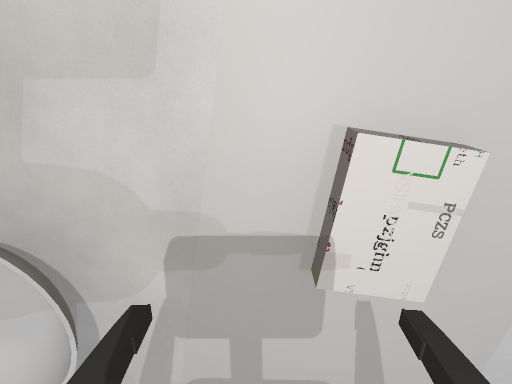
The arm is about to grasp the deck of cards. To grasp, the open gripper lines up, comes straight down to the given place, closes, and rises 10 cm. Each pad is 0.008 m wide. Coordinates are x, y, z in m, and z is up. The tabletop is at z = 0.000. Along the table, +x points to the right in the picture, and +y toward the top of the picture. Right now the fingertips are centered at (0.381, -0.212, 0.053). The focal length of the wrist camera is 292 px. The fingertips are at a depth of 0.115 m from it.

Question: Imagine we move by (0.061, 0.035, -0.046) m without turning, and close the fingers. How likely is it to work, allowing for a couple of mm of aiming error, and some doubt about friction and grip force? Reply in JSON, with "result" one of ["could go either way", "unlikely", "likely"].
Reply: {"result": "likely"}

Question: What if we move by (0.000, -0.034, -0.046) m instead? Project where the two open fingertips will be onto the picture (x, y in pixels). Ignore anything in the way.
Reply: (186, 298) and (354, 302)

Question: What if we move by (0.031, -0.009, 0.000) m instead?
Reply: (230, 329) and (473, 334)

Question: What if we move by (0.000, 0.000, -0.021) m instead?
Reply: (168, 277) and (379, 280)
